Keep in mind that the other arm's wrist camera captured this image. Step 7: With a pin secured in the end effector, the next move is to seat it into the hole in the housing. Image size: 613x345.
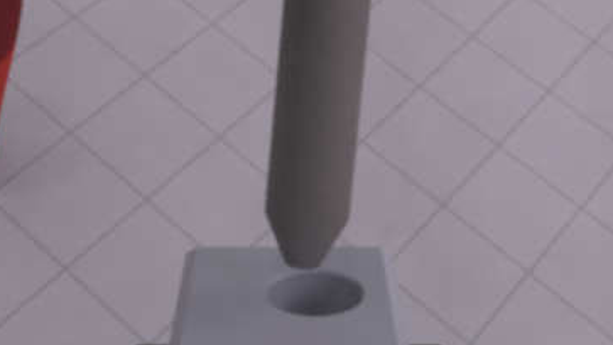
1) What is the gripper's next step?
Swing the pin's tail end 5° to the left and 5° nearer to the camera, pivoting on its tip. Shift the pin 1 mm to the right and 1 mm further from the camera. Then push it straight in.
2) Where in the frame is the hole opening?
[314, 291]
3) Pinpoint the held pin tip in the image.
[302, 262]
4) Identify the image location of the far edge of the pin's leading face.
[302, 256]
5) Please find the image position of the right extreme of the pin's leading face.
[320, 264]
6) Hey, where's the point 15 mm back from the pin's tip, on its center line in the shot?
[314, 135]
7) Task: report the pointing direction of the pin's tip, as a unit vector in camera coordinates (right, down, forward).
[-0.09, 0.99, 0.15]
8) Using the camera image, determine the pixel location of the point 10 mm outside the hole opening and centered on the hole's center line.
[314, 210]
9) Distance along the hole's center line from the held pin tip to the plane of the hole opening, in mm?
4 mm
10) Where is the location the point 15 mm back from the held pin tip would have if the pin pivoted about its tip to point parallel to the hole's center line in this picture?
[302, 138]
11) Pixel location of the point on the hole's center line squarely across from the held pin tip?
[314, 260]
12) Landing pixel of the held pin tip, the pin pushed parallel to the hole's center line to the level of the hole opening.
[302, 294]
